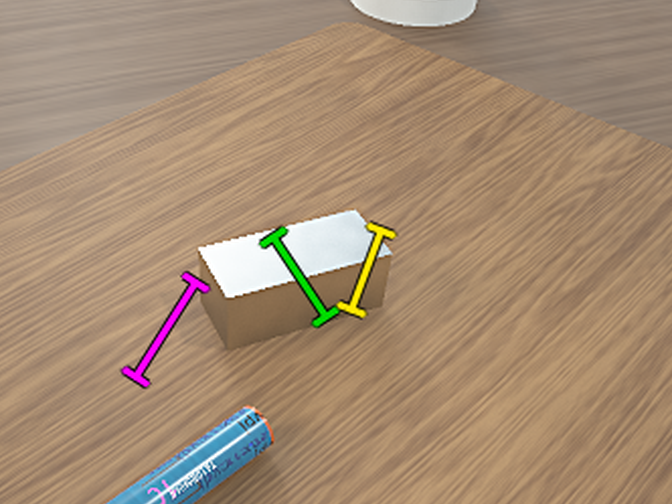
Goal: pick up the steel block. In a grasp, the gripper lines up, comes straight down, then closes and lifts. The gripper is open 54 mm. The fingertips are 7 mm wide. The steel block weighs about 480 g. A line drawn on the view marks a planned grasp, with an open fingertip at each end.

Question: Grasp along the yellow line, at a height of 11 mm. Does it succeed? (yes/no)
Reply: no
